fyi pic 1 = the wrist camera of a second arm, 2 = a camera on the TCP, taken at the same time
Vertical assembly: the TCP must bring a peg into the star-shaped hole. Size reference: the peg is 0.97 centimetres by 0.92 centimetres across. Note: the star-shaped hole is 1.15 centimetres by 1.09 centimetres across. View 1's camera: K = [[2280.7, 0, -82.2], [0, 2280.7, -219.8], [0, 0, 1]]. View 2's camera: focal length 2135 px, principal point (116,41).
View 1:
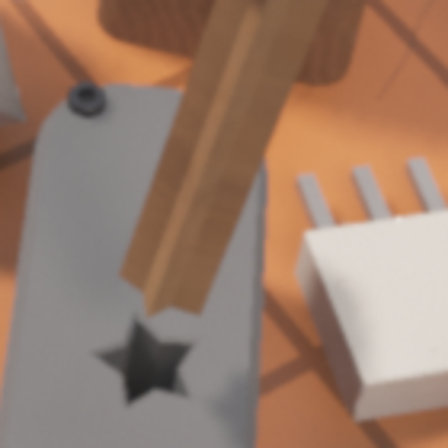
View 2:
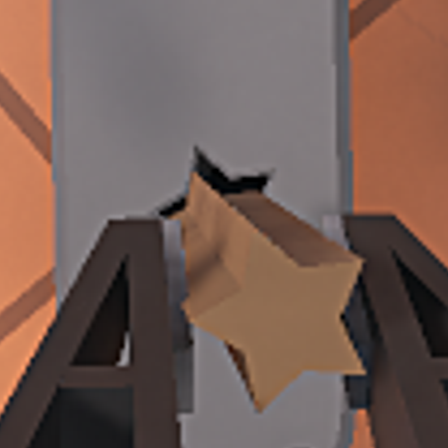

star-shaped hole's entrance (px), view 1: (149,361)
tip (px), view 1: (164,285)
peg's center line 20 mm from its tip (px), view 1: (206,173)
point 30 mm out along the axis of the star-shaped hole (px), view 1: (180,198)
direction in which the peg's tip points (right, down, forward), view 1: [-0.14, 0.72, 0.68]
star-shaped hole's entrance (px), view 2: (220,212)
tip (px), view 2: (212,226)
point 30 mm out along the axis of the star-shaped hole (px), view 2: (201,236)
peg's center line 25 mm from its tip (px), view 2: (228,247)
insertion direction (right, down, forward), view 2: [0.10, 0.01, 1.00]
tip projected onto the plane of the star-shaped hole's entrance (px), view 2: (220,214)
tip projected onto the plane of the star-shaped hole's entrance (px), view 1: (149,363)
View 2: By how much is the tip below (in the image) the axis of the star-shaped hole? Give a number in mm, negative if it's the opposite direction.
0.2
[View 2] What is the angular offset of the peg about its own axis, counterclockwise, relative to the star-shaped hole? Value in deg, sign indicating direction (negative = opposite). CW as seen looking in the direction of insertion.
0.0
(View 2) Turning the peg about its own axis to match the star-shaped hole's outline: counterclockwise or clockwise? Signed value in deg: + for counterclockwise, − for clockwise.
0.0
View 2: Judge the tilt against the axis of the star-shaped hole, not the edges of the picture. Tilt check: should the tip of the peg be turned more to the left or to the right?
right
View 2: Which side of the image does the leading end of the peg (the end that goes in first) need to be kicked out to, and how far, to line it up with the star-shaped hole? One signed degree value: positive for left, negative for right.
-6.0°
